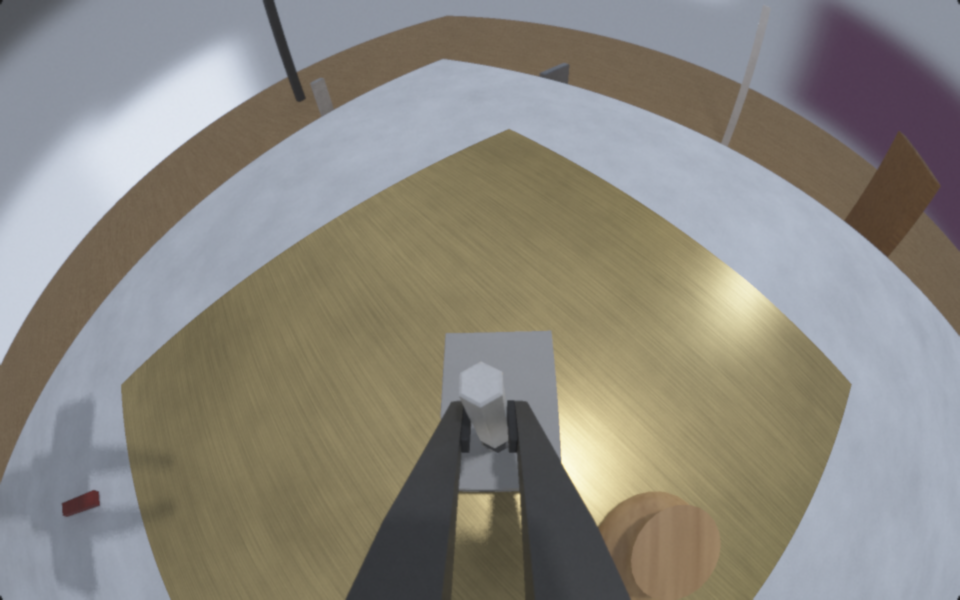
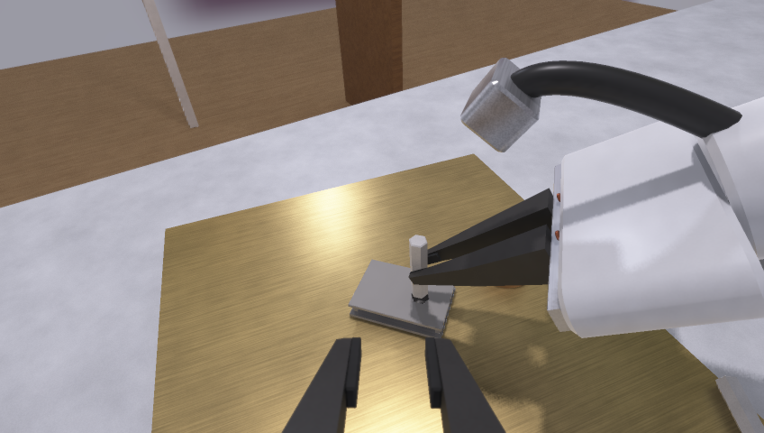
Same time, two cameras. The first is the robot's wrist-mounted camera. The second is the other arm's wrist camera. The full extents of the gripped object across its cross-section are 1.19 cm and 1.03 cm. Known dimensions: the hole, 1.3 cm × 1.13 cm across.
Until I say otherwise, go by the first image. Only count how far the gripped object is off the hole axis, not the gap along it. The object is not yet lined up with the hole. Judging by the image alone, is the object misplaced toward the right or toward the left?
Toward the left
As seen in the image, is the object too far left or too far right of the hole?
Too far left
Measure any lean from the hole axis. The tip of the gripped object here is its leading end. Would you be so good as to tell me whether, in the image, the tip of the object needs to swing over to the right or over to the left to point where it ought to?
It needs to swing 2° over to the left.
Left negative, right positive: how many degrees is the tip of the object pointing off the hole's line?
2°
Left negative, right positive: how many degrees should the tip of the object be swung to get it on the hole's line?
-2°
